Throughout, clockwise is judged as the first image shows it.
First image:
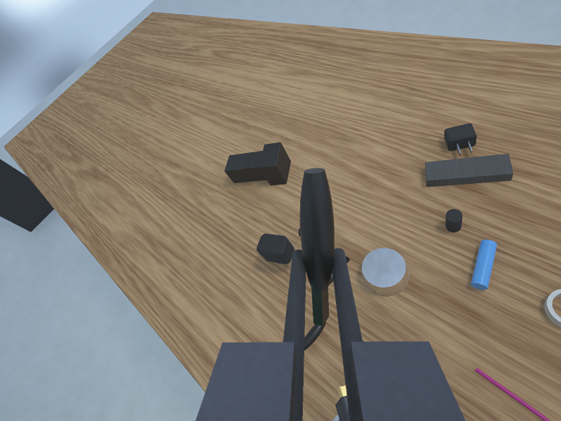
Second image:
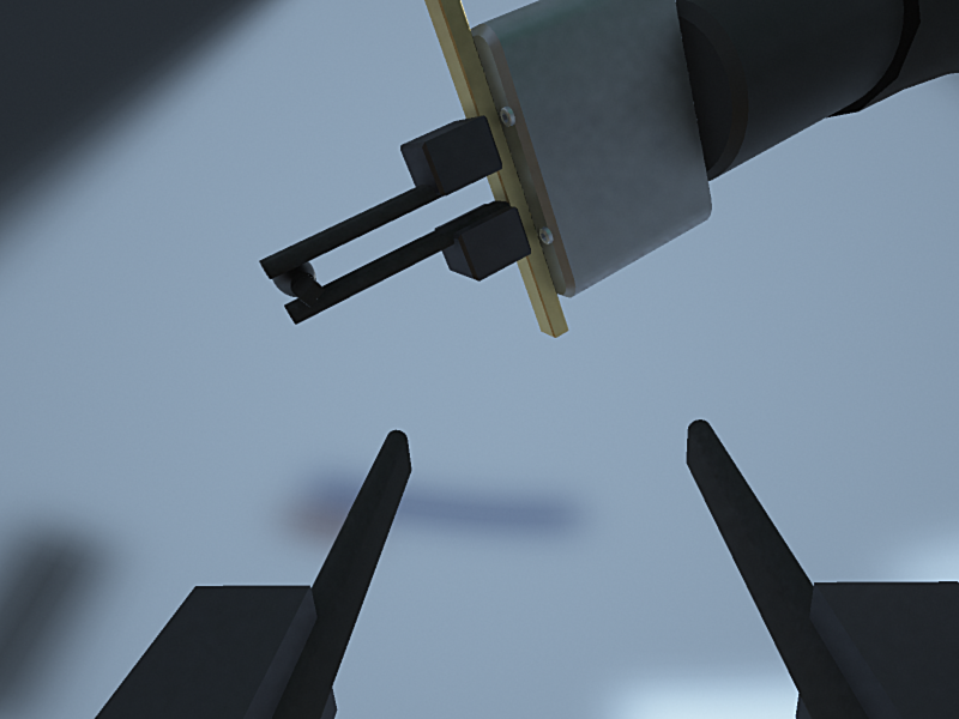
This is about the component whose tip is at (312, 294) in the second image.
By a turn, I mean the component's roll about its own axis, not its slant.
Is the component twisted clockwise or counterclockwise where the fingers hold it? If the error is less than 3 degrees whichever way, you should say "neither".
clockwise
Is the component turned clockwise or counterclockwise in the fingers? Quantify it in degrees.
clockwise, 24.1 degrees
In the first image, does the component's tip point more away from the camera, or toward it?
away
